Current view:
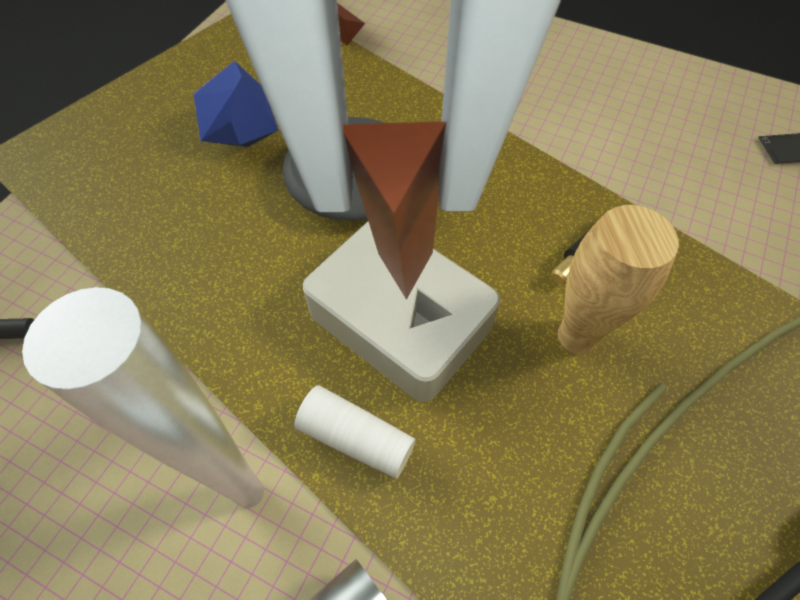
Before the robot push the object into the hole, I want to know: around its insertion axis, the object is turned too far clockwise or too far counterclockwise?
Too far counterclockwise

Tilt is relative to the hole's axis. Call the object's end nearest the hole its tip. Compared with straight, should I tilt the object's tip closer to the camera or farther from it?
Closer to the camera.

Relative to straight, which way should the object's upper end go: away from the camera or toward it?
Its upper end should go away from the camera.

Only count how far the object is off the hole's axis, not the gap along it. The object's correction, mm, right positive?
8 mm

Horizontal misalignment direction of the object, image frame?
left

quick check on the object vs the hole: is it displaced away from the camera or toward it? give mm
toward the camera, 13 mm

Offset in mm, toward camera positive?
13 mm
